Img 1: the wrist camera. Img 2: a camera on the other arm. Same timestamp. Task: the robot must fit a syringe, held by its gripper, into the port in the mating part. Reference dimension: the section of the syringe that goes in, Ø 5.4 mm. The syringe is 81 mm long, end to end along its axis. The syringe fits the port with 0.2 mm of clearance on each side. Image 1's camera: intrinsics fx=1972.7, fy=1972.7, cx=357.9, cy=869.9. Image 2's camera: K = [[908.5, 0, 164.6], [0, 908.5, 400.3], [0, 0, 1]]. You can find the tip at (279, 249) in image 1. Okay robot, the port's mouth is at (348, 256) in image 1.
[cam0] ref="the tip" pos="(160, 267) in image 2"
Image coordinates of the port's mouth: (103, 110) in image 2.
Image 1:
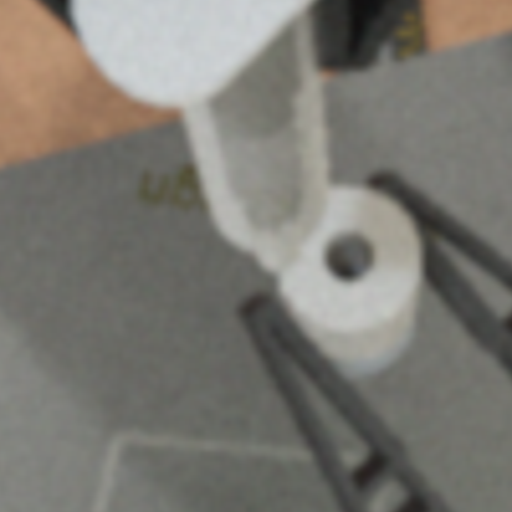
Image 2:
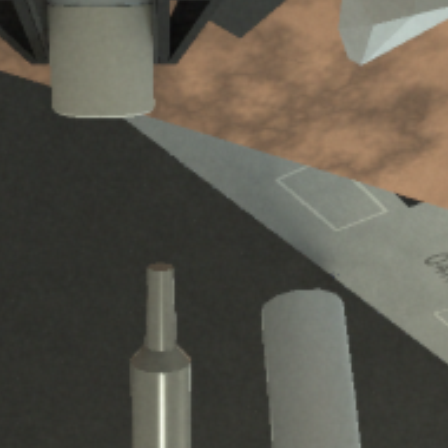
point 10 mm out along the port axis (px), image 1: (346, 229)
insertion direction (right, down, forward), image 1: [0.01, -0.03, 1.00]
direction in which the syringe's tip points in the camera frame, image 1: [0.01, -0.03, 1.00]
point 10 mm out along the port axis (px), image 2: (105, 175)
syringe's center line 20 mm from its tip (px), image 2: (160, 375)
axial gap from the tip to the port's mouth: 25 mm
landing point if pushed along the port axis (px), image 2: (160, 110)
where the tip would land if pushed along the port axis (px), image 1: (292, 315)
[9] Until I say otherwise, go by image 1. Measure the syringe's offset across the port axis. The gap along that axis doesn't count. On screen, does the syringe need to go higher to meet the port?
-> Yes
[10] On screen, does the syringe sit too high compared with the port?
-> No
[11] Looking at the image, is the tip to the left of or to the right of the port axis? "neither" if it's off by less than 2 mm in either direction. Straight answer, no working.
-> left
